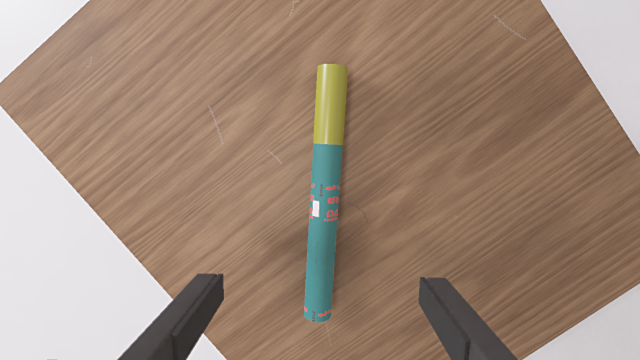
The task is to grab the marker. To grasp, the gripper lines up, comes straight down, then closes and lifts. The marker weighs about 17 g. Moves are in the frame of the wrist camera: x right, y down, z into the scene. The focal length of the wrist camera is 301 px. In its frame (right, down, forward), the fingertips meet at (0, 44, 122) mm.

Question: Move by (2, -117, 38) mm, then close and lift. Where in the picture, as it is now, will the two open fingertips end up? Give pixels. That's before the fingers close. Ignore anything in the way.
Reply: (250, 41) and (399, 42)

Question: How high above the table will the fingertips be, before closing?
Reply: 5 mm

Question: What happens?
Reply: The fingers miss it, and close on air.

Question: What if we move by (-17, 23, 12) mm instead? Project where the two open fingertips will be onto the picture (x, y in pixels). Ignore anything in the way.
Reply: (194, 328) and (371, 332)

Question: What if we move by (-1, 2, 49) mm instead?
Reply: (249, 259) and (388, 261)

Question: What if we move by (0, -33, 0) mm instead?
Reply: (224, 204) and (418, 207)

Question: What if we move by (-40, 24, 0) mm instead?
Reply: (124, 344) and (319, 348)

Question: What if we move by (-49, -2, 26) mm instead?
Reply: (141, 264) and (301, 267)

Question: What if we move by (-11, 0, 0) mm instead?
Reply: (196, 285) and (390, 289)
